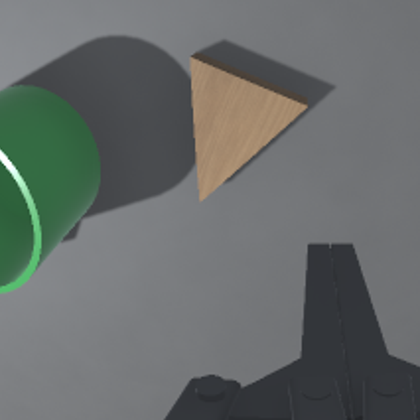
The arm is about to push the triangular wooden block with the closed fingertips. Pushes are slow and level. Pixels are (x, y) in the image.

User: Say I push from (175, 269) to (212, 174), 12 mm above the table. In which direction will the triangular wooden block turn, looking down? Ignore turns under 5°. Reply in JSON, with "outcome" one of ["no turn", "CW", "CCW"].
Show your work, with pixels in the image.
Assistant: In the image, it goes mostly up.
The center of mass is at (233, 119).
The push's line passes through the center of mass.
Pushing up, through the center of mass, slides it with almost no turn.
Answer: {"outcome": "no turn"}
